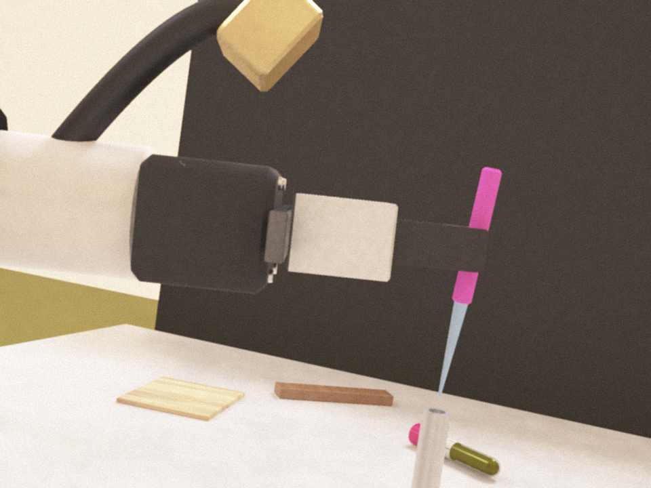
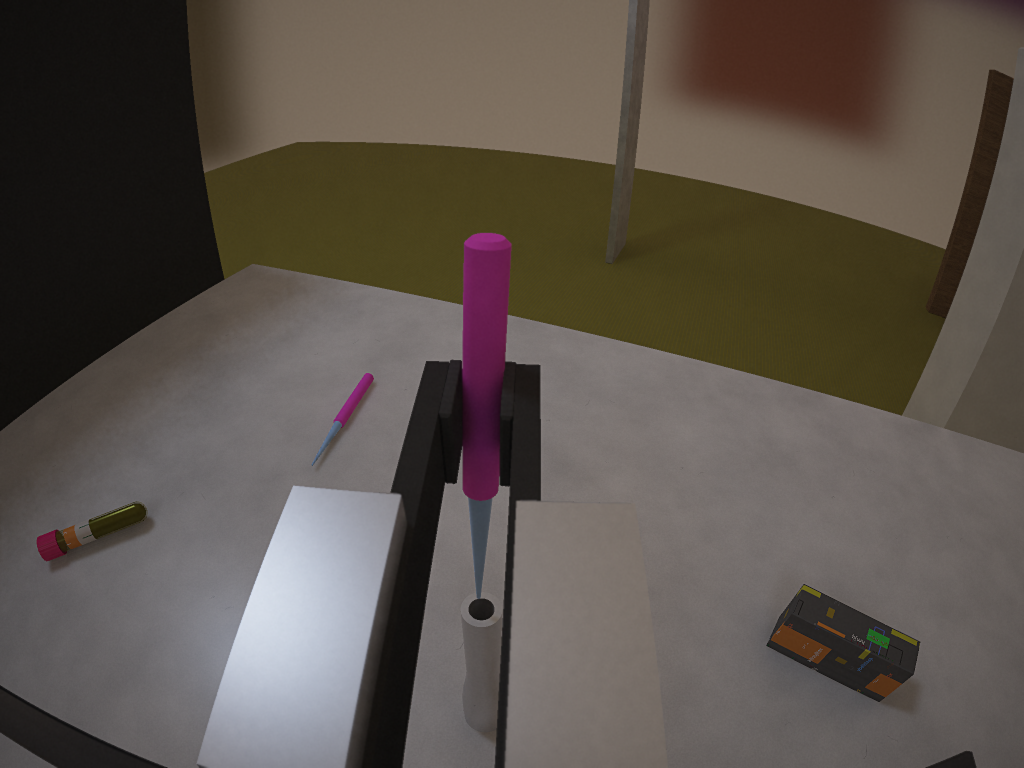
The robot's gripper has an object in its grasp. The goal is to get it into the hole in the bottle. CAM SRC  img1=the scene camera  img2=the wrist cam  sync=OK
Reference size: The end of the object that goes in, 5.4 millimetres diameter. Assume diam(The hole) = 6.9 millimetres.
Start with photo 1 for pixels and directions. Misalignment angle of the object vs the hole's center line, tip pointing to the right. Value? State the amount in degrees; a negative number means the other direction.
-4.3
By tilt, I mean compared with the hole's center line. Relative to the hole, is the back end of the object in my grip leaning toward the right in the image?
Yes
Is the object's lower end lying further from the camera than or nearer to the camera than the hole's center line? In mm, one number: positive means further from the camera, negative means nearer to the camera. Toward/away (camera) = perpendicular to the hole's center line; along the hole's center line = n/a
0.6
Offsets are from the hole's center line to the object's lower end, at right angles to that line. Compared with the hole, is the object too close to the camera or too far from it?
Too far
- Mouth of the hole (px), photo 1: [437, 411]
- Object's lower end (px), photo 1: [439, 395]
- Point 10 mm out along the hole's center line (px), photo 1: [441, 386]
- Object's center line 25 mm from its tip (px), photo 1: [453, 334]
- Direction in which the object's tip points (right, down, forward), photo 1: [-0.21, 0.97, 0.09]
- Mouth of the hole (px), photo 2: [481, 609]
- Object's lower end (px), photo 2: [478, 597]
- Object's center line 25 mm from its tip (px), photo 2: [479, 532]
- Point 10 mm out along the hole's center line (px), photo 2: [480, 589]
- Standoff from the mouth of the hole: 6.2 mm
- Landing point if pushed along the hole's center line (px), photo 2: [479, 609]
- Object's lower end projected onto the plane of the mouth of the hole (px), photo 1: [436, 410]
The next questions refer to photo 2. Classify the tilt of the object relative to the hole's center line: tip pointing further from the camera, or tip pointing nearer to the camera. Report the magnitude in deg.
4.0° nearer
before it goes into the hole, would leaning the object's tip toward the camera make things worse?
yes
